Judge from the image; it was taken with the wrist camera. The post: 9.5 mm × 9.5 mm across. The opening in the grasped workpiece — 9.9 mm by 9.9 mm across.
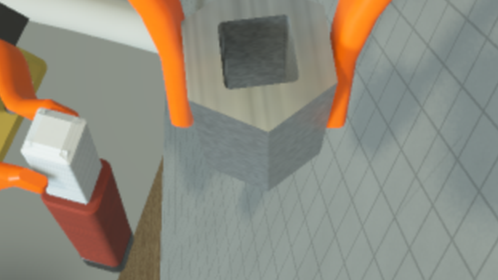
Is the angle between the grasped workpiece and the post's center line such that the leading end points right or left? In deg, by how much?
6.0° right
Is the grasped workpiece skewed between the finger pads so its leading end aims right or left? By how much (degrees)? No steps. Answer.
0.7° right
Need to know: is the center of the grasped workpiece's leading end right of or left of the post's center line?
right
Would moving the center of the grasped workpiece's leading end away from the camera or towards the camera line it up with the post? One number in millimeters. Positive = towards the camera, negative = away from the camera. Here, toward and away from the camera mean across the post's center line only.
-7.9
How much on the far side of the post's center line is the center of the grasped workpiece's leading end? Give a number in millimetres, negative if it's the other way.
-7.9
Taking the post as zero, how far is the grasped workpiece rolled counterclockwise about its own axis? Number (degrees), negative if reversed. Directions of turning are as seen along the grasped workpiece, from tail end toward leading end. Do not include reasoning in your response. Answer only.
21.1
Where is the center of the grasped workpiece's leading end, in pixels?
(259, 129)
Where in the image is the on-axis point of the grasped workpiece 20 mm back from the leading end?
(258, 88)
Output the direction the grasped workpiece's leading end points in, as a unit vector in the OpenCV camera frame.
[0.02, 0.38, 0.92]
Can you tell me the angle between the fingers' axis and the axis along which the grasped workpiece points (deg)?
15.0
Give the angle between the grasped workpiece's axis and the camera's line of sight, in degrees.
17.7
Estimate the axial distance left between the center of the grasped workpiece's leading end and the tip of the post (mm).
8.6
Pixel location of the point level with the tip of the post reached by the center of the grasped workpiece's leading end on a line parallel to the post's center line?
(255, 145)
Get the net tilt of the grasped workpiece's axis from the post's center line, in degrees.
6.2
